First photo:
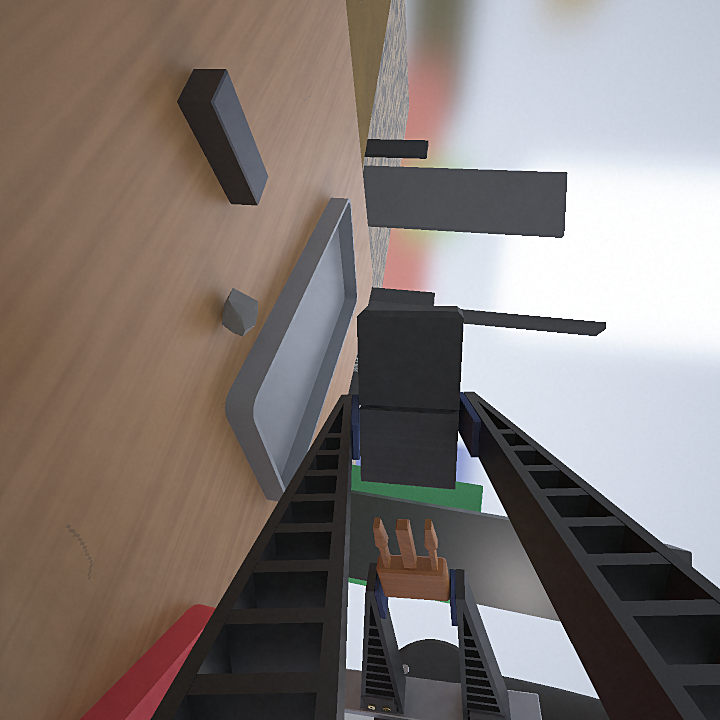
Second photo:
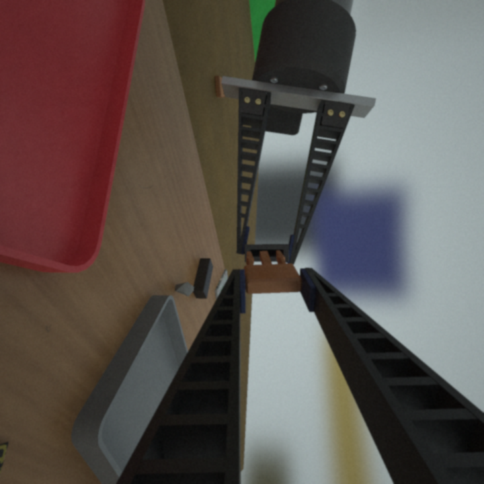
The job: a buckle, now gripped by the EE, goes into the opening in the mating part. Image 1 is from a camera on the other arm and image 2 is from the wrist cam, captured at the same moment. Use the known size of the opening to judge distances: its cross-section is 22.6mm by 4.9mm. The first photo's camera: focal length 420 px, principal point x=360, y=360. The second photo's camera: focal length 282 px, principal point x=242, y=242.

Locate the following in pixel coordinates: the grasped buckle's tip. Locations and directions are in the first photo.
x=402, y=523

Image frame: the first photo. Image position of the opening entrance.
x=408, y=475

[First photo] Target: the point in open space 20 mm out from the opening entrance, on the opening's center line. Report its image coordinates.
x=408, y=527

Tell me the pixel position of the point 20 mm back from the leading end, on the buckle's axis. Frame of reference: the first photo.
x=409, y=556

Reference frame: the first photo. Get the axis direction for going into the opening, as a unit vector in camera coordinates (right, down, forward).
[-0.02, -0.96, -0.29]

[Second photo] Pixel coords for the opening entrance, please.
x=266, y=253

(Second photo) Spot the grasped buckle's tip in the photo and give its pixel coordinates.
x=263, y=254

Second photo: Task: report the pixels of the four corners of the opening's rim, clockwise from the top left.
x=249, y=249, x=283, y=249, x=283, y=256, x=249, y=256

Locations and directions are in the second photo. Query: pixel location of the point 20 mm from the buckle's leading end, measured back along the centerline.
x=267, y=266

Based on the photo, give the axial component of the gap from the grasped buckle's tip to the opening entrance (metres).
0.0189 m

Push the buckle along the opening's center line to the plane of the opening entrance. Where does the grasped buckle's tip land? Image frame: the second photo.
x=263, y=253

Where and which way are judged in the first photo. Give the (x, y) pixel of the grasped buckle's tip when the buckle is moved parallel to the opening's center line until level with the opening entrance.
x=402, y=475

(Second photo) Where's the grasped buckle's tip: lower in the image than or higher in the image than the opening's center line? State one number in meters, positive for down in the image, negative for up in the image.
0.0001

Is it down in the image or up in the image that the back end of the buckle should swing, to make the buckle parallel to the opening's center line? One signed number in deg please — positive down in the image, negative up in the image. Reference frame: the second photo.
-18

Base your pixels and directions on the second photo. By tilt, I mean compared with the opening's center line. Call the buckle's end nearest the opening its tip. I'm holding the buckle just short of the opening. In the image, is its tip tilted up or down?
Up

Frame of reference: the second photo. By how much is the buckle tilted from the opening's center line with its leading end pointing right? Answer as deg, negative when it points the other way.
-7
